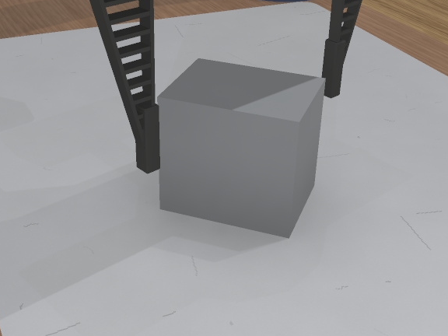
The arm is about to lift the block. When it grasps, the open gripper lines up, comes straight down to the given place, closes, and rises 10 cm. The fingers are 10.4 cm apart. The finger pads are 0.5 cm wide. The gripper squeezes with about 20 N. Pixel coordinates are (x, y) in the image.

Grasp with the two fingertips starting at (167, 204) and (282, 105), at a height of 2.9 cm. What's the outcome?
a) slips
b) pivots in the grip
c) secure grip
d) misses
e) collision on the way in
c
